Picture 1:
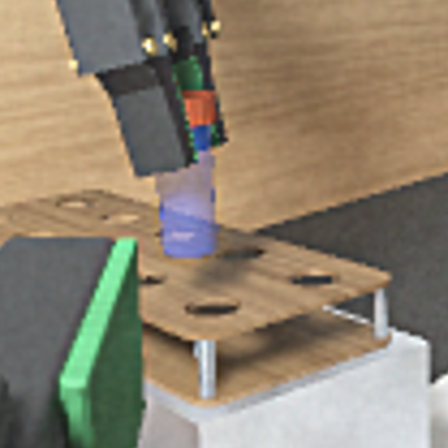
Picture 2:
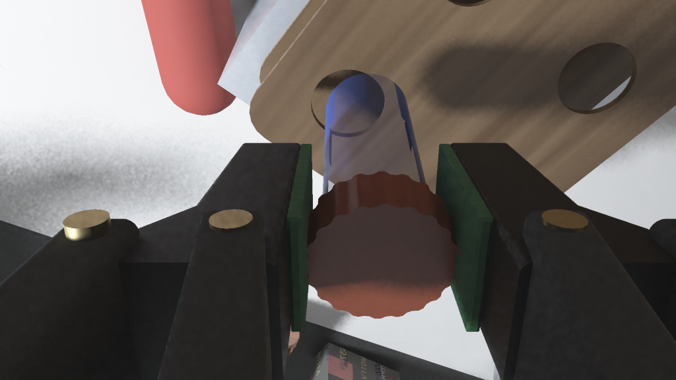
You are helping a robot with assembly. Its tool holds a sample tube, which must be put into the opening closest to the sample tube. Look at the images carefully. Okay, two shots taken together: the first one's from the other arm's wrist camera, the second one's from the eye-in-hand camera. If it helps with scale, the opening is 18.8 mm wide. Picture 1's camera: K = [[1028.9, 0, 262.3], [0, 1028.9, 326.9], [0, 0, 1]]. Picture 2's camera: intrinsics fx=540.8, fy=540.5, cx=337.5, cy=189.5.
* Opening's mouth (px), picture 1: (212,306)
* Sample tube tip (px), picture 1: (190,251)
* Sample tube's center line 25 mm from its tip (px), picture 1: (185,175)
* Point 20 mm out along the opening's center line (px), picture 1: (208,247)
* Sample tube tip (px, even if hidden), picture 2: (366,109)
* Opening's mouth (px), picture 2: (348,104)
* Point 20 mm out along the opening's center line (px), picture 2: (349,144)
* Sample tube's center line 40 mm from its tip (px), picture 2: (377,224)
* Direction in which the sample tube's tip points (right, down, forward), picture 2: [0.00, -0.57, 0.82]
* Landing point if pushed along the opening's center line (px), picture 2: (363,78)
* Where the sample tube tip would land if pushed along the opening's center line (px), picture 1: (194,302)

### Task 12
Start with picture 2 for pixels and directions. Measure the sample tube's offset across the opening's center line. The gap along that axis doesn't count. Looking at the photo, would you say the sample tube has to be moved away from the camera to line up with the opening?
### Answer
Yes

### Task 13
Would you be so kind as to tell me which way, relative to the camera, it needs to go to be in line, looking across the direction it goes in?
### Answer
Away from the camera

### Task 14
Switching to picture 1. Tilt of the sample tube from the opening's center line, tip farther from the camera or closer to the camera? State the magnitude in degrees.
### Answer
0.0°

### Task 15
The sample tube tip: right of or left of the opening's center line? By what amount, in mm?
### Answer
Left, 5.7 mm

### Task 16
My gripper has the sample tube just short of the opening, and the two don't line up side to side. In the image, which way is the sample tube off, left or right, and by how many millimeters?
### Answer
Left, 5.7 mm
